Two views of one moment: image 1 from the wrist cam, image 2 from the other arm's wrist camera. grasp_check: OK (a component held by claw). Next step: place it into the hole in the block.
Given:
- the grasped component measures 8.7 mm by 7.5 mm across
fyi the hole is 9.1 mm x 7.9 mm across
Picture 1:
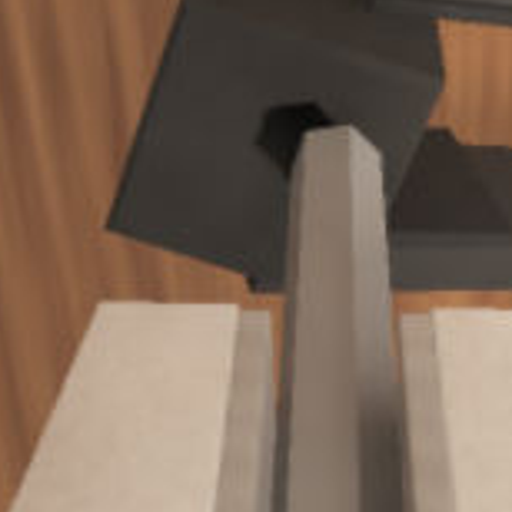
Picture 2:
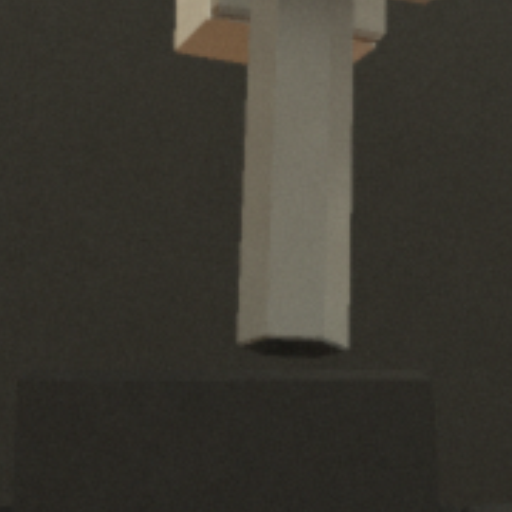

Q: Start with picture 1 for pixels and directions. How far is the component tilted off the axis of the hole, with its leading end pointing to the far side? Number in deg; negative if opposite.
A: 3
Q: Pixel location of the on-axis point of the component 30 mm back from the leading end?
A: (336, 438)
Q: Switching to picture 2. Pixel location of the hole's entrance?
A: (274, 394)
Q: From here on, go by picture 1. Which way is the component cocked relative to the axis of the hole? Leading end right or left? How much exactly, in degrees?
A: left, 1°
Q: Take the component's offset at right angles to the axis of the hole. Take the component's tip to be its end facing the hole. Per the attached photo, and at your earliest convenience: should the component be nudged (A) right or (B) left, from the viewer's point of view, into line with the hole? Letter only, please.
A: B
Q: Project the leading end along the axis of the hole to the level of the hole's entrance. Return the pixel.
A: (336, 141)
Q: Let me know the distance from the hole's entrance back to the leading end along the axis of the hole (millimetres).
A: 2.9 mm
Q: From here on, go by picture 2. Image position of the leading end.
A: (292, 348)
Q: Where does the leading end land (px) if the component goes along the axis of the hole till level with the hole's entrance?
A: (293, 386)
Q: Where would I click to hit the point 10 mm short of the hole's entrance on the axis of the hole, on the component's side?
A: (272, 269)
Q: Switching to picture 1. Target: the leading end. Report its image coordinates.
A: (336, 160)
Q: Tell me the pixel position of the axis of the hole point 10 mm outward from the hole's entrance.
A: (291, 211)
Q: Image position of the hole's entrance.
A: (297, 140)
